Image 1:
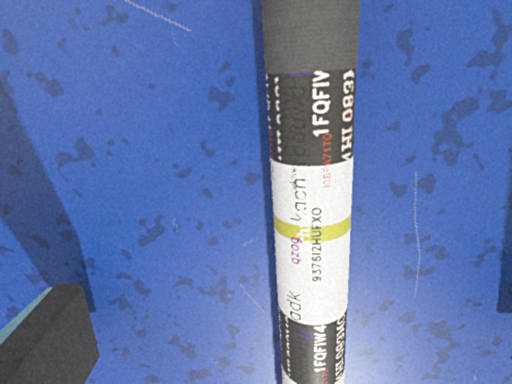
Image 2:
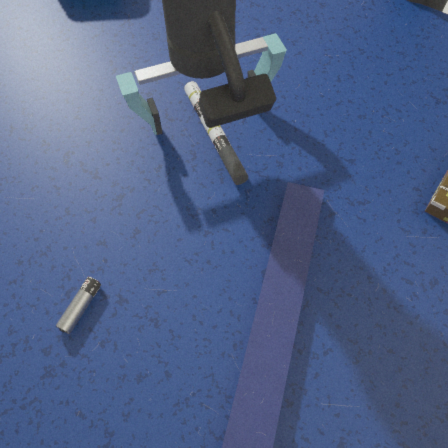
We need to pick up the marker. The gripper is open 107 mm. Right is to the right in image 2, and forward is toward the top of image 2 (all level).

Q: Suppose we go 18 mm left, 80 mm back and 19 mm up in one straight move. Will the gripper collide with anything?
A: No
